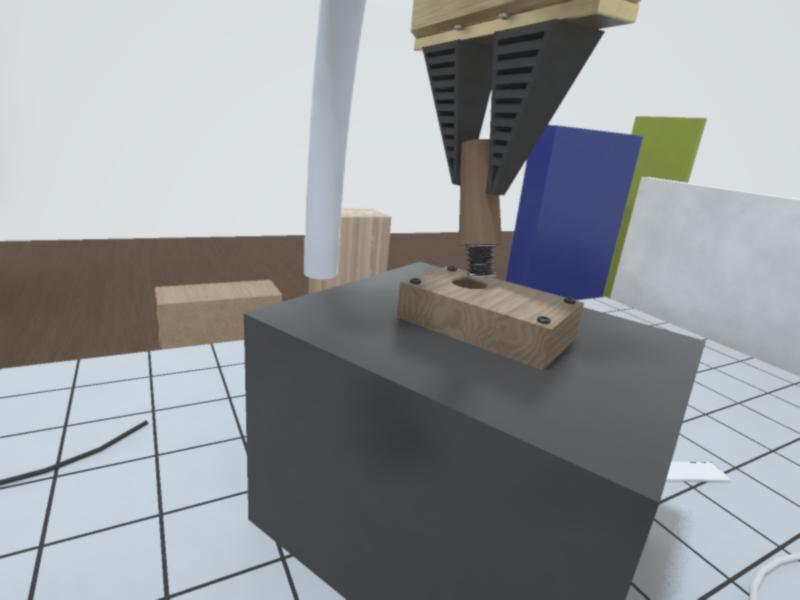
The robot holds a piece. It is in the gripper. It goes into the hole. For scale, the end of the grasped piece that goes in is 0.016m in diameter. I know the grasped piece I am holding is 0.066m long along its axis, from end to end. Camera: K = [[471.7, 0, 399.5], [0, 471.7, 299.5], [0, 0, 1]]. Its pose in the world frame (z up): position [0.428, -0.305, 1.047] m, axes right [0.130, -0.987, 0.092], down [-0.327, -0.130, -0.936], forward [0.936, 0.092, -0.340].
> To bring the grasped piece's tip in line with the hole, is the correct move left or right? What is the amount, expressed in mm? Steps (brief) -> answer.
Tip at (480, 277), hole at (469, 283)
Gap along the axis ≈ 4.3 mm
Pushed straight in, it lands at (479, 285)
Its miss has a component of 10.3 px right
Scale that way ≈ 1.99 px/mm
Offset = 10.3 / 1.99 = 5.2 mm
=> 5.2 mm left
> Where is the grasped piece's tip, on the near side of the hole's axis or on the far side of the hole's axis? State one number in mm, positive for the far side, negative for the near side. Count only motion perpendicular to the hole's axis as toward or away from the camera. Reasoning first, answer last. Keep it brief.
Tip at (480, 277), hole at (469, 283)
Gap along the axis ≈ 4.3 mm
Pushed straight in, it lands at (479, 285)
Its miss has a component of 0.8 px to the near side
Scale that way ≈ 0.57 px/mm
Offset = 0.8 / 0.57 = 1.4 mm
=> -1.4
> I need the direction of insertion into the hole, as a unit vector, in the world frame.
[0.00, 0.00, -1.00]
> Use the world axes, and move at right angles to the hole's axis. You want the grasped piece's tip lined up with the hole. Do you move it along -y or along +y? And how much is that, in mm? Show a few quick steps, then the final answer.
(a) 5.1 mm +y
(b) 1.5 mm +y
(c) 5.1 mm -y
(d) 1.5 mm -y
Move right ≈ -5.2 mm, along [-0.06, -1.00, 0.00]
Move to the far side ≈ 1.4 mm, along [1.00, -0.06, 0.00]
y: -5.2 × -1.0 + 1.4 × -0.06 = 5.1 mm
=> a
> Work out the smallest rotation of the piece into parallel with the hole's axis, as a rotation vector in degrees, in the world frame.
[8, -14, 0]
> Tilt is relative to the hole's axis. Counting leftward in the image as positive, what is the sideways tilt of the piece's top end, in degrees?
9°
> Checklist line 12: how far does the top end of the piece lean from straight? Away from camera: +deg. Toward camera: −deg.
14°
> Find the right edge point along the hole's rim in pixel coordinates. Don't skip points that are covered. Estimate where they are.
(485, 285)
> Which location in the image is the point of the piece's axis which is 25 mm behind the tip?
(479, 227)
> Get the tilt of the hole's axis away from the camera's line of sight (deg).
73
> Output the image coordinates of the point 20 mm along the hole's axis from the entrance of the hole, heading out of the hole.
(474, 244)
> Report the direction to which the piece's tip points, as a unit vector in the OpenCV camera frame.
[0.02, 1.00, 0.08]
